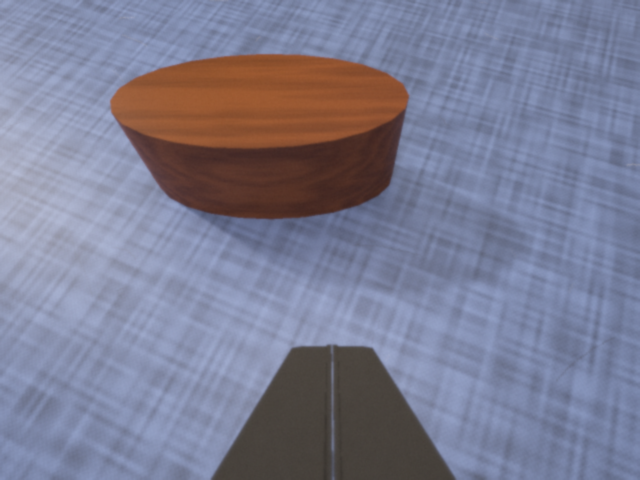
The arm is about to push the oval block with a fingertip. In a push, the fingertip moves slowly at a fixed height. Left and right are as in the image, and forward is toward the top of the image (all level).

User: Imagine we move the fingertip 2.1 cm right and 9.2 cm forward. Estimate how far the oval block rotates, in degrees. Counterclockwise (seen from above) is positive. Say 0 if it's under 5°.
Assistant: 34

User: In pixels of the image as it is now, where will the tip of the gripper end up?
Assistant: (396, 52)

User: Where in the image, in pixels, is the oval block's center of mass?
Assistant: (267, 141)

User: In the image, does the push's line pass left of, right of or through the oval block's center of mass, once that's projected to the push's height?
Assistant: Right of it

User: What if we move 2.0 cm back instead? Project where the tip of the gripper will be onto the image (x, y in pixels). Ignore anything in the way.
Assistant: (332, 460)

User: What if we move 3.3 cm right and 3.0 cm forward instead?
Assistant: (464, 226)

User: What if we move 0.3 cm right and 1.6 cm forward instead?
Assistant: (343, 282)

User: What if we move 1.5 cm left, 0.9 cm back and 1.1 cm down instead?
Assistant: (266, 405)

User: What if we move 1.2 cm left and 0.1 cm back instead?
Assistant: (274, 358)

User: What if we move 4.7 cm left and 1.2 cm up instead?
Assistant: (84, 342)
